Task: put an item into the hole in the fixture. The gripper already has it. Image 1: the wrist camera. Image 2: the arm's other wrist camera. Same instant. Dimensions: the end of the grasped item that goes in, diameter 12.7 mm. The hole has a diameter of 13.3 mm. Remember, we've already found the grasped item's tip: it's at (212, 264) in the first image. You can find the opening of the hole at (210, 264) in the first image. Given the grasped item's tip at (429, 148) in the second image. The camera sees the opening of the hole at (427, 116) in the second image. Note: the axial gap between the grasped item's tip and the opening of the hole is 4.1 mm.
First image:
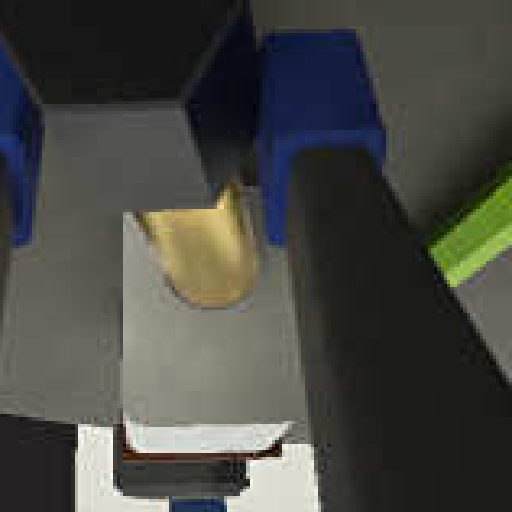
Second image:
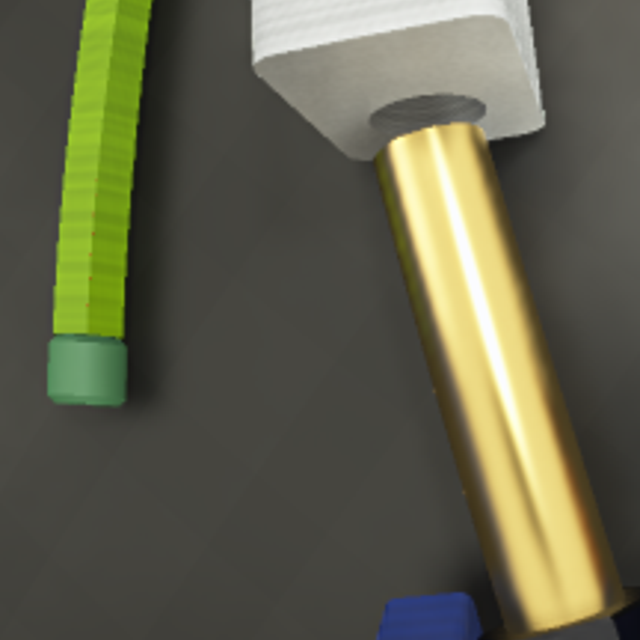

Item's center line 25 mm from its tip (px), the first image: (191, 209)
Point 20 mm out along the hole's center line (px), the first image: (218, 223)
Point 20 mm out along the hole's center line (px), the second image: (448, 293)
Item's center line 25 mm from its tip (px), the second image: (491, 370)
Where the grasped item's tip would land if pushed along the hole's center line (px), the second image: (425, 113)
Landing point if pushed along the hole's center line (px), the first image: (211, 271)
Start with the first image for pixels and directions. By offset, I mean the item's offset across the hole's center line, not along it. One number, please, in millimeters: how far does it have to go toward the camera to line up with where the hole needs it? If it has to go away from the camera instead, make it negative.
-1.0 mm
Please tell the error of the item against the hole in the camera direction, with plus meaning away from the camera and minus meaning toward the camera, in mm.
-1.0 mm
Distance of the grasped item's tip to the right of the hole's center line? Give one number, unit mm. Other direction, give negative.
0.2
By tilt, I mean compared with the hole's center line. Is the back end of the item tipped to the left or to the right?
left
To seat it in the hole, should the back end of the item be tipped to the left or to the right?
right
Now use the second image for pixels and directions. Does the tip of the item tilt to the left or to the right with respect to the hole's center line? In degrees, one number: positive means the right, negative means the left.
-9
